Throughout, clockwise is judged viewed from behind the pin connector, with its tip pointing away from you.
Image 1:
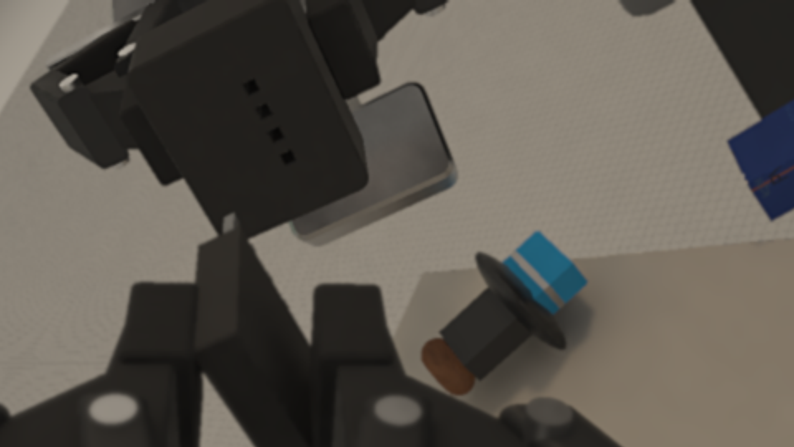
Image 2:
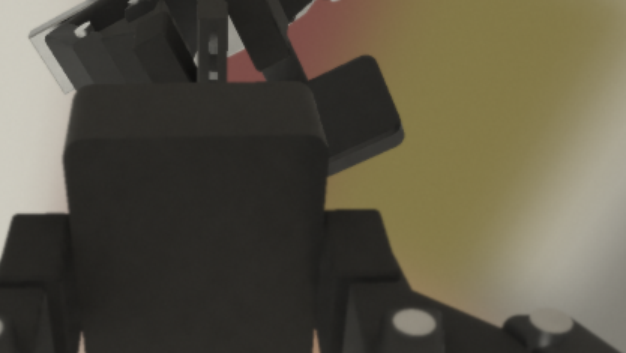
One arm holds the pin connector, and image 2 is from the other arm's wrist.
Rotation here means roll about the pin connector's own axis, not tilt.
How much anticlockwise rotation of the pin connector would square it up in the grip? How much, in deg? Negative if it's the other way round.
-28
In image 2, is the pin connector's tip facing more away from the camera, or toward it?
Toward
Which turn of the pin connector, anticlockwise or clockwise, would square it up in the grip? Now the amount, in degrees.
Clockwise, 28°
